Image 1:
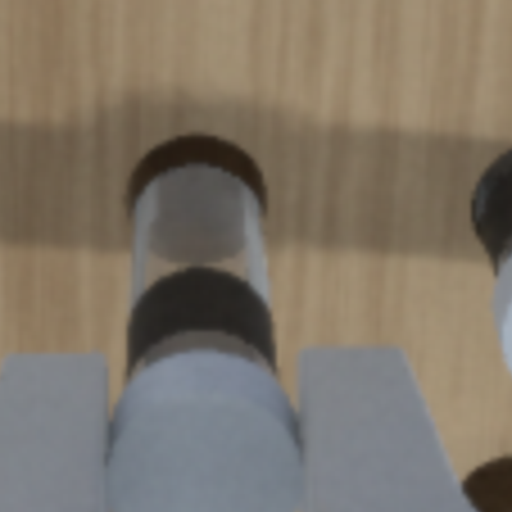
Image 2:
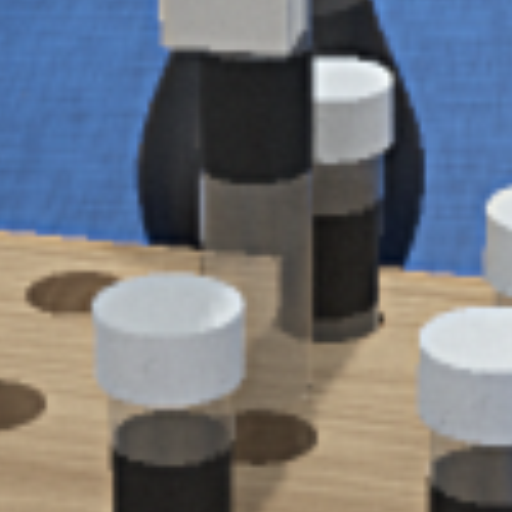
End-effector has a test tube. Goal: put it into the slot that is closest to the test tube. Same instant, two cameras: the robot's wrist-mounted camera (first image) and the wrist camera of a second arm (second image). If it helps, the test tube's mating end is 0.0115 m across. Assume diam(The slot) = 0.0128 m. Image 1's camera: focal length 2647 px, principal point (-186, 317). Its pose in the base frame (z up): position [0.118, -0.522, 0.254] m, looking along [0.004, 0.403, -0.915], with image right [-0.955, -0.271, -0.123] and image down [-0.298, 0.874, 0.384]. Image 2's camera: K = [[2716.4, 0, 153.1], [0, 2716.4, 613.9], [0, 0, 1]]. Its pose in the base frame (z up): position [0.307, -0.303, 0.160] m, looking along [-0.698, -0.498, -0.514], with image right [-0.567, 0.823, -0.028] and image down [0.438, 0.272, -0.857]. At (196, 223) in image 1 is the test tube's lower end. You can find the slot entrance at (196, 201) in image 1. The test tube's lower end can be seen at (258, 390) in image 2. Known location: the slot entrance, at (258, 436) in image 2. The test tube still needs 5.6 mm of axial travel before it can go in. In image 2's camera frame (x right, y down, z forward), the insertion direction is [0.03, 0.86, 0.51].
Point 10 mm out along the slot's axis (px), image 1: (197, 240)
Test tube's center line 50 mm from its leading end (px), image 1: (204, 467)
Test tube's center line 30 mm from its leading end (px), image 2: (255, 121)
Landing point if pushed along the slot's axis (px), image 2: (258, 436)
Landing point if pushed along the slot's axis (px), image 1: (196, 201)
